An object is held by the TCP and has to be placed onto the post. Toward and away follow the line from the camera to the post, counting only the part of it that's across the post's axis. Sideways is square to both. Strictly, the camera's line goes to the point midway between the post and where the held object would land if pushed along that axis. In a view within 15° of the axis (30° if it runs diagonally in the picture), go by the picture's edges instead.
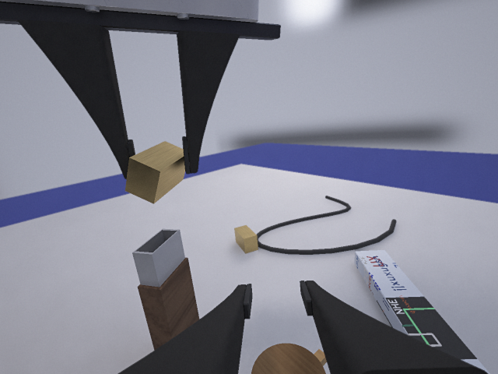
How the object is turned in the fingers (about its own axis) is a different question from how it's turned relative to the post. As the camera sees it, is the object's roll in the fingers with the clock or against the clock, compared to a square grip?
with the clock

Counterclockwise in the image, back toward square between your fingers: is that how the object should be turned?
Yes

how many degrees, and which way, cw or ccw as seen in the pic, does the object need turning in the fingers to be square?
33° ccw

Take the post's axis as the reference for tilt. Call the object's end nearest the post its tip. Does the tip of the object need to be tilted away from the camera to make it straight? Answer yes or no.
no

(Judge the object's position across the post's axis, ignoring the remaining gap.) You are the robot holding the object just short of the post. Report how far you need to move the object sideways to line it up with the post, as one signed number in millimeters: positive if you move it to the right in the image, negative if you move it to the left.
-5.9 mm

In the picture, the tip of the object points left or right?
left

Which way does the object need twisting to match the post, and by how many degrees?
Clockwise, 3°

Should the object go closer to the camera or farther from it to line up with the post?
Closer

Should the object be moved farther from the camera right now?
No

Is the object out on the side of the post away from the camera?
Yes
